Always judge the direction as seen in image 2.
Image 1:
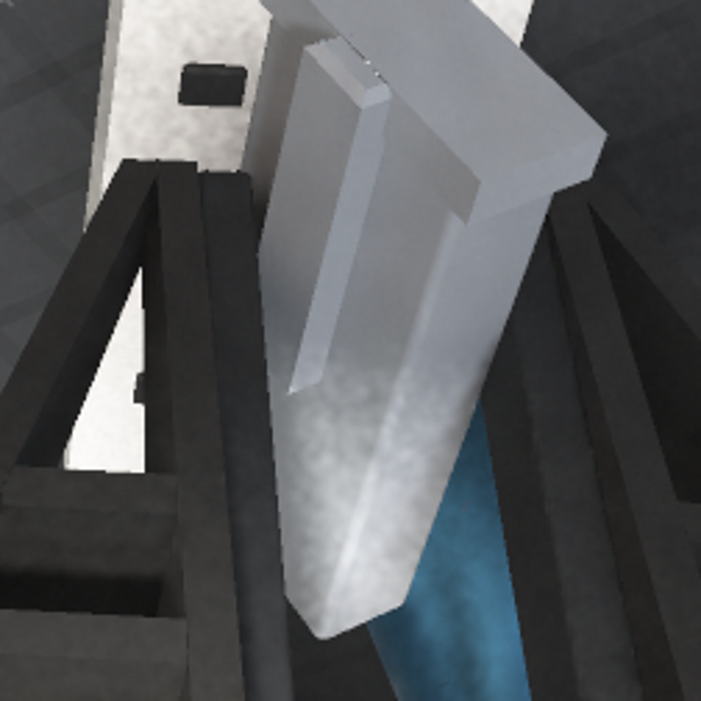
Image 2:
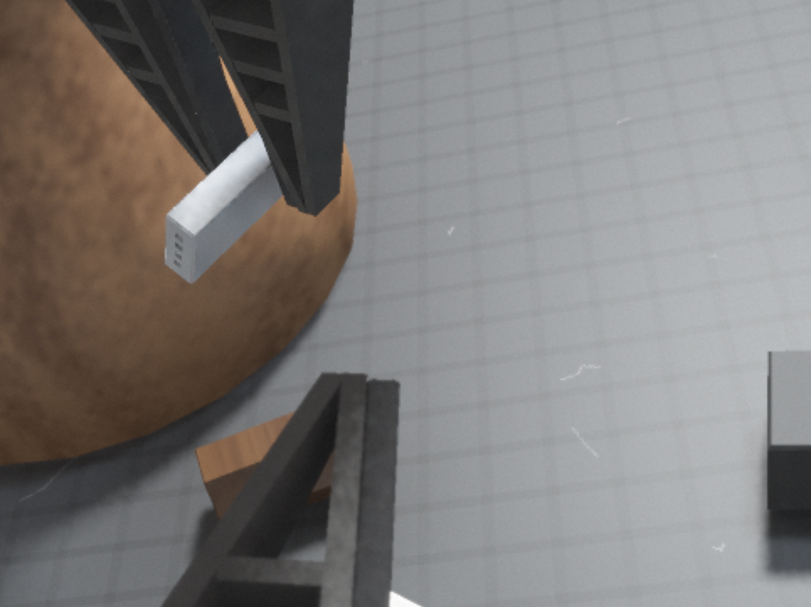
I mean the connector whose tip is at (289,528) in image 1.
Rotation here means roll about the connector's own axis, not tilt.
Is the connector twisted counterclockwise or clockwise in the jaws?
clockwise
